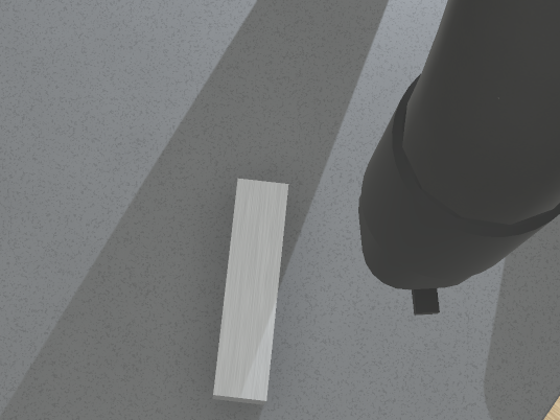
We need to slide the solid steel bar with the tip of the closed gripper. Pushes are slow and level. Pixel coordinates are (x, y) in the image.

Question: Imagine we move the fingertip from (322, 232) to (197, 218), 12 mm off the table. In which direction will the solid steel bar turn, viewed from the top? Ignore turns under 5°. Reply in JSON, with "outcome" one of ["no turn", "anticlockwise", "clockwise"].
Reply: {"outcome": "anticlockwise"}

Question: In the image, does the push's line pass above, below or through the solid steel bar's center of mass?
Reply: Above it
